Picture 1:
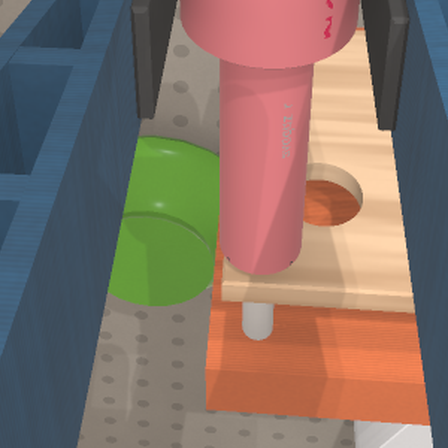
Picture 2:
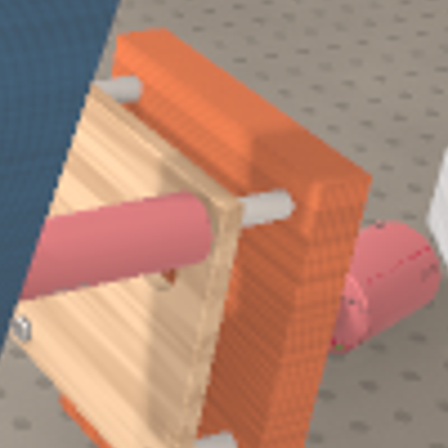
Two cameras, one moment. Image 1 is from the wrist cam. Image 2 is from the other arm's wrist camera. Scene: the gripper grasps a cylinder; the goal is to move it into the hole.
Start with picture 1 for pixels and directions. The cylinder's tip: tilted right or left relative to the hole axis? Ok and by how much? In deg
0°
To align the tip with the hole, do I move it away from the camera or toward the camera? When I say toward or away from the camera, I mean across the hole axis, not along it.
Away
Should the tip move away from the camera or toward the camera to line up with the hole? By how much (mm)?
Away, 12.3 mm
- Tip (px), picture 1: (260,239)
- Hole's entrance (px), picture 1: (322,193)
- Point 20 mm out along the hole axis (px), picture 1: (329,100)
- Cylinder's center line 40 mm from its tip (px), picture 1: (267,27)
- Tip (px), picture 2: (188,227)
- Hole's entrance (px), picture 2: (155,253)
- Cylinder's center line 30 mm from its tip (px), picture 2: (35,259)
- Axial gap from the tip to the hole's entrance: 2.1 mm
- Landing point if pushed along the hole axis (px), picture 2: (199,225)
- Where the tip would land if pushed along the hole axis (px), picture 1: (260,249)
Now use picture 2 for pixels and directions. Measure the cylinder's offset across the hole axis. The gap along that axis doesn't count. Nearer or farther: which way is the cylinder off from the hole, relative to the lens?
Nearer
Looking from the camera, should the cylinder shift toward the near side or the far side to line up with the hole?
Far side
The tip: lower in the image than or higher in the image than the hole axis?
Higher
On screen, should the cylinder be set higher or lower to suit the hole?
lower
